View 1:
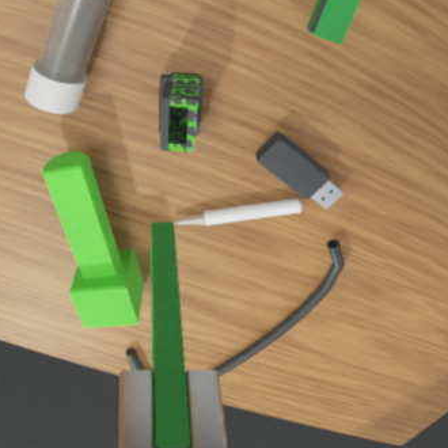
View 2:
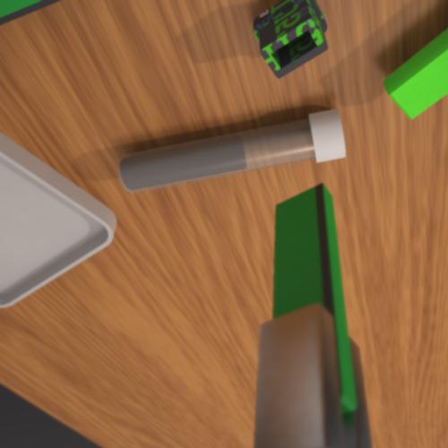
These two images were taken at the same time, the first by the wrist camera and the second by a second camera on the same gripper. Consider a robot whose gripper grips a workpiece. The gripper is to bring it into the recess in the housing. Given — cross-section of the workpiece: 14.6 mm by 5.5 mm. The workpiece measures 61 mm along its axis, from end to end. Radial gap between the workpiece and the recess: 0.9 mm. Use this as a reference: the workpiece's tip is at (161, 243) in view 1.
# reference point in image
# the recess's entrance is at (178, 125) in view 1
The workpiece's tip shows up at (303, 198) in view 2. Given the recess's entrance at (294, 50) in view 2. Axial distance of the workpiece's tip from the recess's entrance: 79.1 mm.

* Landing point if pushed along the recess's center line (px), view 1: (177, 114)
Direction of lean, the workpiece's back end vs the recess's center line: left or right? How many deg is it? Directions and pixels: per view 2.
Left, 3°
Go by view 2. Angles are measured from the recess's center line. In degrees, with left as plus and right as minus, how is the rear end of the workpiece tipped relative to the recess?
+3°
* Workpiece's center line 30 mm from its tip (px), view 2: (307, 282)
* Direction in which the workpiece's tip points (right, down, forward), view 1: [0.00, -0.69, 0.73]
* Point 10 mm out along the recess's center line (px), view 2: (296, 63)
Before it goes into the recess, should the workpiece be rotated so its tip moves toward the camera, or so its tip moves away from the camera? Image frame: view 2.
It should be rotated so its tip moves toward the camera.
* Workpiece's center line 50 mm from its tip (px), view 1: (169, 413)
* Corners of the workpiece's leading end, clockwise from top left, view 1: (154, 222), (170, 222), (168, 263), (153, 263)
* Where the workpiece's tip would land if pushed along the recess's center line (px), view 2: (283, 57)
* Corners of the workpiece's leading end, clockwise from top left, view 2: (279, 203), (321, 183), (328, 193), (286, 213)
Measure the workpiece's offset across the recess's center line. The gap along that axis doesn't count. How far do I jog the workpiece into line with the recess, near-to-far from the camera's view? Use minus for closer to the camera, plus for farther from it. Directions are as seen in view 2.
-2.3 mm
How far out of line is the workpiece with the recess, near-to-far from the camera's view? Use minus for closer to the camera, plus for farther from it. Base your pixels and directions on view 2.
+2.3 mm
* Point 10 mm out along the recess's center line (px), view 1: (176, 137)
